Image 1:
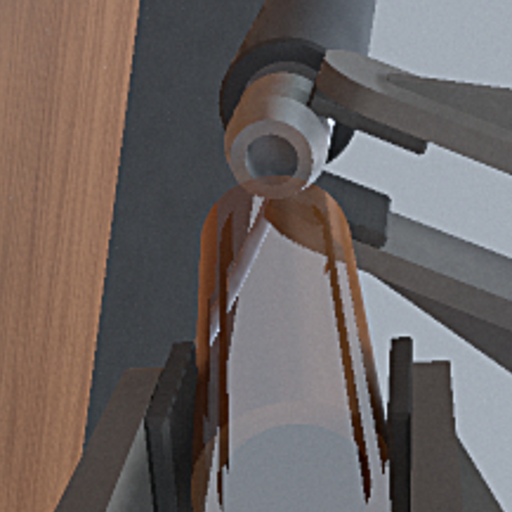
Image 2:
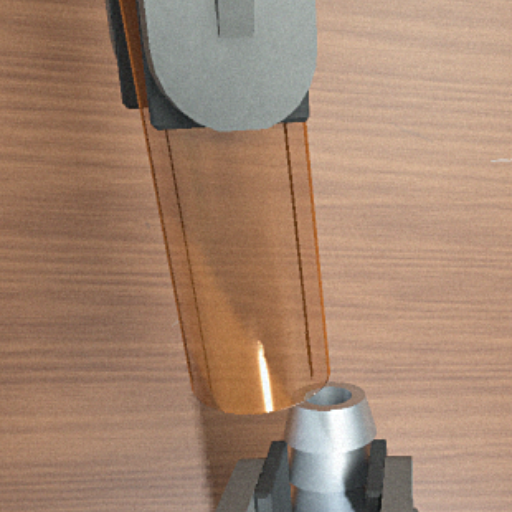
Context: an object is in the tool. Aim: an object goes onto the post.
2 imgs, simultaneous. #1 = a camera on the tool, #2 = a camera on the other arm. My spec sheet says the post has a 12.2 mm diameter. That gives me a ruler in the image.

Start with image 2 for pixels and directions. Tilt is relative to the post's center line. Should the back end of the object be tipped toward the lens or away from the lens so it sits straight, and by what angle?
Away from the lens, 8°

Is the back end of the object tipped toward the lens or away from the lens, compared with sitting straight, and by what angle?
Toward the lens, 8°

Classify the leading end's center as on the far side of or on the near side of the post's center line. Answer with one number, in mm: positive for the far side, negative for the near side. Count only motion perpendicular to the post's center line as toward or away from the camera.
-3

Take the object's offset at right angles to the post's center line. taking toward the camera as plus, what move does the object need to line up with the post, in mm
-3 mm

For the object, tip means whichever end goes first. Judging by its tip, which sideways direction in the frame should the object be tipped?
Left
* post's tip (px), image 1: (271, 160)
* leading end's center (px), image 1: (276, 243)
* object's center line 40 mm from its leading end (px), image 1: (291, 440)
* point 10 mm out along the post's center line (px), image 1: (262, 188)
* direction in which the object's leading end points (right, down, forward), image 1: [-0.16, -0.44, 0.89]
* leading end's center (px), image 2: (261, 378)
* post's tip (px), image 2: (328, 395)
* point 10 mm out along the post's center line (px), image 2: (324, 322)
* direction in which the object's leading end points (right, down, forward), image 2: [0.02, 0.86, 0.51]
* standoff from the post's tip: 4 mm
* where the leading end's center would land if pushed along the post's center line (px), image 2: (264, 408)
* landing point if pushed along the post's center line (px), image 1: (279, 230)
